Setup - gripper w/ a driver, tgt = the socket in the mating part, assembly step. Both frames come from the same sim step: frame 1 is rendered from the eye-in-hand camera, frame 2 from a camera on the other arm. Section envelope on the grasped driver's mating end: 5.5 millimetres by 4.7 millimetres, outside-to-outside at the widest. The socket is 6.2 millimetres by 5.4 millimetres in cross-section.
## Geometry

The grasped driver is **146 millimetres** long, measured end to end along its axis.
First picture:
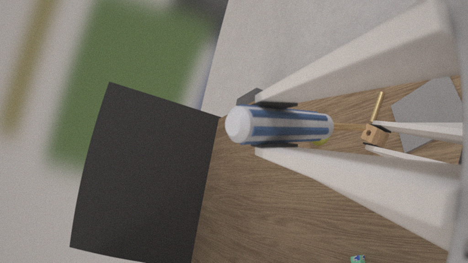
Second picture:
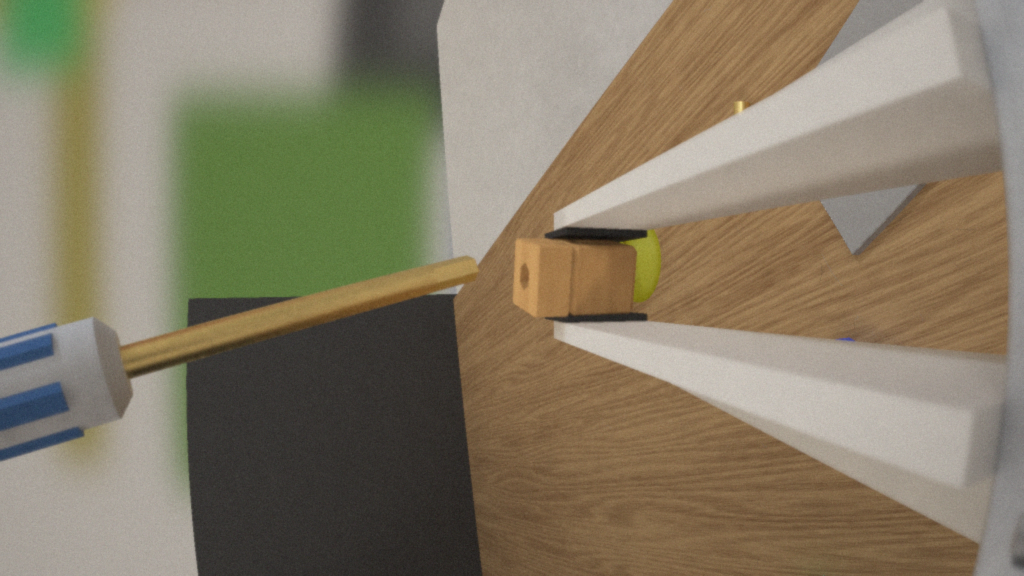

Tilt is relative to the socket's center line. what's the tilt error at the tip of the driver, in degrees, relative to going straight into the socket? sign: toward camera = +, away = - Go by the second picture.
-18°
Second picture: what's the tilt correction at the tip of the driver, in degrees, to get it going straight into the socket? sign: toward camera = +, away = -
+18°
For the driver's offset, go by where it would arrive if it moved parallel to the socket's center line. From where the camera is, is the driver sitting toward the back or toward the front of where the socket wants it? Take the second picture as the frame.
front
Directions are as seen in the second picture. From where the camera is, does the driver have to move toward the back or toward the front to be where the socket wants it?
back
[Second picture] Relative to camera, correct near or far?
Far
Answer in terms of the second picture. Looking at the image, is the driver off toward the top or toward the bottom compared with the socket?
It's off toward the top of the image.
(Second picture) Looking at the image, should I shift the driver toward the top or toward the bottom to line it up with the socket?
Shift it toward the bottom of the image.
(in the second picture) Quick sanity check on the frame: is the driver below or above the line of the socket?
Above
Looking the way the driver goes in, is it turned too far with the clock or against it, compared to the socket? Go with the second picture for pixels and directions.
Against it
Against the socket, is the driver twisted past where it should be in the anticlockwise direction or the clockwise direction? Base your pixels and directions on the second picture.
anticlockwise
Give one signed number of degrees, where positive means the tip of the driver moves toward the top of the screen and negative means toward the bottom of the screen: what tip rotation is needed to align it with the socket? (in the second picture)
-12
